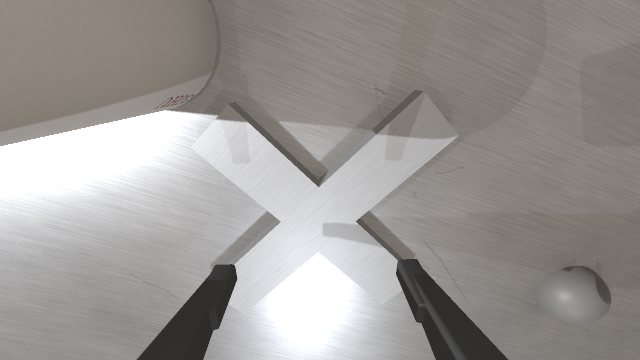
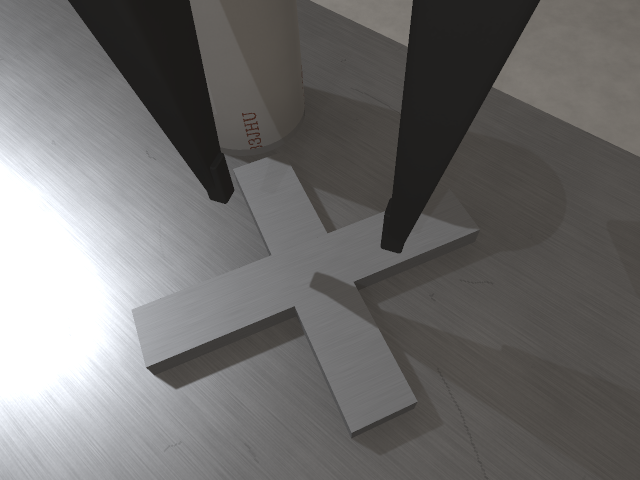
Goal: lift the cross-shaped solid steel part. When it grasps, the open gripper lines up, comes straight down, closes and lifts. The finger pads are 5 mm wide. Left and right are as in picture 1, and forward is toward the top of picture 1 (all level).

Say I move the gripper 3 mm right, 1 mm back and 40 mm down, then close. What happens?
It's held firmly, and lifts cleanly.

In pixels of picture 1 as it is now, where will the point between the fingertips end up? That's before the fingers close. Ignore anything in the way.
(320, 218)
